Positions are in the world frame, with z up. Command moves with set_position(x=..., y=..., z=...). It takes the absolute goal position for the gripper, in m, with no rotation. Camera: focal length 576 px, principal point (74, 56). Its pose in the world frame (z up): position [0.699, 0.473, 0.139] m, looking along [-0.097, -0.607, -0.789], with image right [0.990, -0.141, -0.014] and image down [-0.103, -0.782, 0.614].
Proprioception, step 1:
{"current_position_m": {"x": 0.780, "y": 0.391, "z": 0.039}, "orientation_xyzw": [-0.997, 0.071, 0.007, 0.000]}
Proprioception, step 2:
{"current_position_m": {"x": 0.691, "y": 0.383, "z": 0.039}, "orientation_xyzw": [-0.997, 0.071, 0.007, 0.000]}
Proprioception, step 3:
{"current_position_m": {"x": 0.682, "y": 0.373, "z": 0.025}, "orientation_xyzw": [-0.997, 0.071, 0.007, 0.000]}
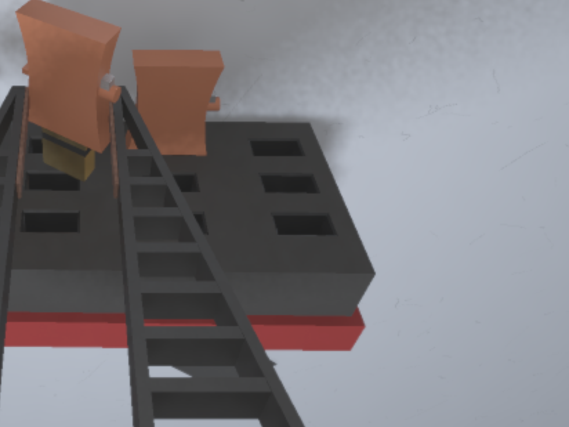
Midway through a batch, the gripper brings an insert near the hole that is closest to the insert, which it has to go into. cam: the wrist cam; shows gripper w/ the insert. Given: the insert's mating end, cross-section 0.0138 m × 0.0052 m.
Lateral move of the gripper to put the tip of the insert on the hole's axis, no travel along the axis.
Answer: set_position(x=0.677, y=0.374, z=0.025)
